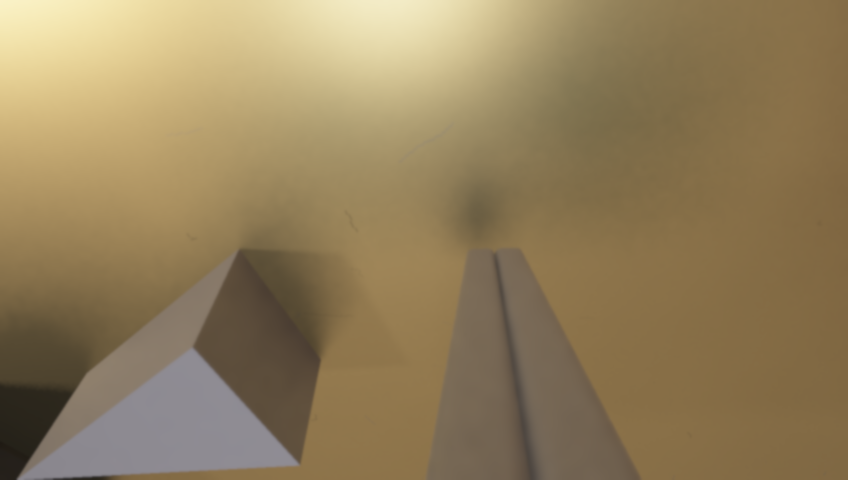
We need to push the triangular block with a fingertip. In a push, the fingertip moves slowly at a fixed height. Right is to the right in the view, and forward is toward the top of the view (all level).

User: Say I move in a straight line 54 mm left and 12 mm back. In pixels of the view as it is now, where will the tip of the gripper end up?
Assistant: [179, 336]

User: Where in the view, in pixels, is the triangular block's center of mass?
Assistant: [193, 378]

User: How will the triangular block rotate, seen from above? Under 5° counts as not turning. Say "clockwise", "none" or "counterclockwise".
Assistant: counterclockwise

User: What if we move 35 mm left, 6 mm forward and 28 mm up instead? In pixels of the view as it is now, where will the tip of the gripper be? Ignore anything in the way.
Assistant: [213, 395]
